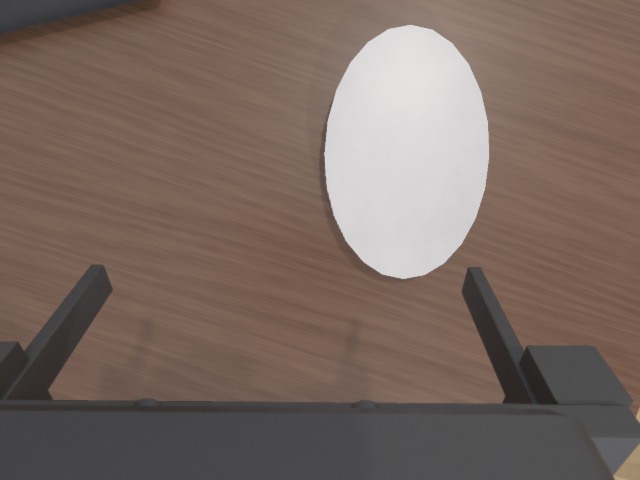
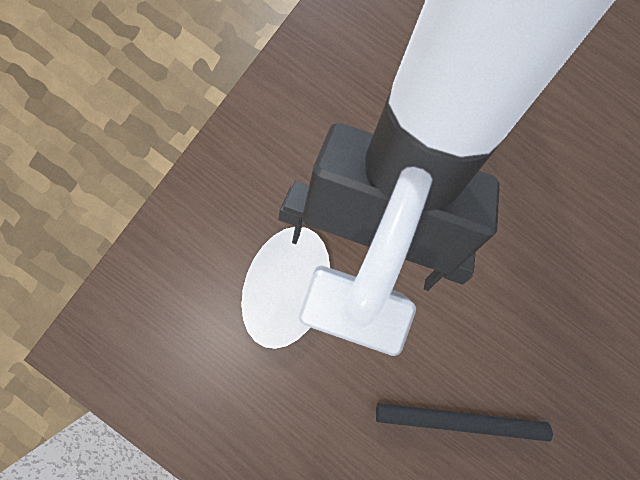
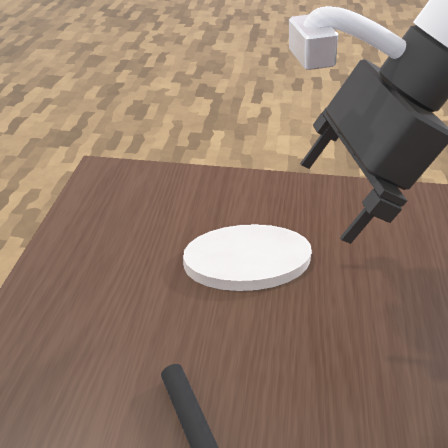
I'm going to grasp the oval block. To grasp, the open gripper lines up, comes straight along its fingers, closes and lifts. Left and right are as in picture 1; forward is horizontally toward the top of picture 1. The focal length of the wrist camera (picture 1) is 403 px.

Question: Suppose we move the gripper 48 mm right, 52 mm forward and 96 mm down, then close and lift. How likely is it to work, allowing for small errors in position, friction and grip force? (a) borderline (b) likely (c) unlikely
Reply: b

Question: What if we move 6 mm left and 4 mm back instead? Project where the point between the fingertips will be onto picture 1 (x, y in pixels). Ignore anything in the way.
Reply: (265, 293)

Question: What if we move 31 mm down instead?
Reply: (293, 264)

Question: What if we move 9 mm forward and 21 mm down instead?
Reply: (291, 242)
